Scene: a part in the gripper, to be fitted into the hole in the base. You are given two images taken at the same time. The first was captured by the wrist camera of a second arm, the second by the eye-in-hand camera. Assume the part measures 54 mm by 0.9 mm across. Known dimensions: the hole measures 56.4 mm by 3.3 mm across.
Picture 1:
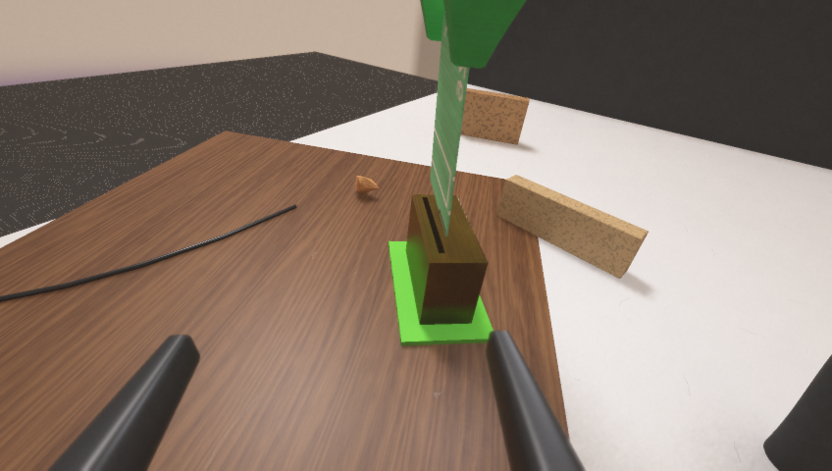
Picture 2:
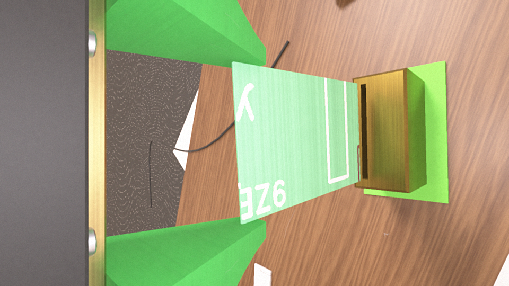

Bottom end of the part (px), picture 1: [437, 204]
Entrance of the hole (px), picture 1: [432, 222]
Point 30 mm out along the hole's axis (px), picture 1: [439, 172]
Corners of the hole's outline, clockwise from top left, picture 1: [422, 197], [427, 197], [445, 253], [438, 253]
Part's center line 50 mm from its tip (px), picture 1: [447, 113]
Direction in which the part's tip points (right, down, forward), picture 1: [-0.04, 0.78, 0.63]
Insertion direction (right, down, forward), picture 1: [-0.10, 0.82, 0.56]
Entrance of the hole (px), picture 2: [364, 131]
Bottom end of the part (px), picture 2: [358, 132]
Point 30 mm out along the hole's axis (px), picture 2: [341, 129]
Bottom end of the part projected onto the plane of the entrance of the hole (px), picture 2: [366, 133]
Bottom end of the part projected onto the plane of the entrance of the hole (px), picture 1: [434, 223]

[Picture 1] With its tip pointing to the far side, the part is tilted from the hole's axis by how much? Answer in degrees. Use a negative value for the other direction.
5

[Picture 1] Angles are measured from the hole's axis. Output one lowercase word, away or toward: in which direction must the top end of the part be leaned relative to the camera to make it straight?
away

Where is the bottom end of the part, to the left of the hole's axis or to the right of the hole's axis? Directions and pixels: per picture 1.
Right

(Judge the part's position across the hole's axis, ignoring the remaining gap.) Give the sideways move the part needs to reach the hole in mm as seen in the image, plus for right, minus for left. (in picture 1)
-1.5 mm

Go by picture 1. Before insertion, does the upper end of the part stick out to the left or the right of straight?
left

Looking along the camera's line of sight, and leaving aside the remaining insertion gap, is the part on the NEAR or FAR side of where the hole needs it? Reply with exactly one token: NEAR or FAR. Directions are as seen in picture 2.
NEAR

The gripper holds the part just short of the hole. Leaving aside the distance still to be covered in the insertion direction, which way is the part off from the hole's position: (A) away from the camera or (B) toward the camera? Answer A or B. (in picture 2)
B
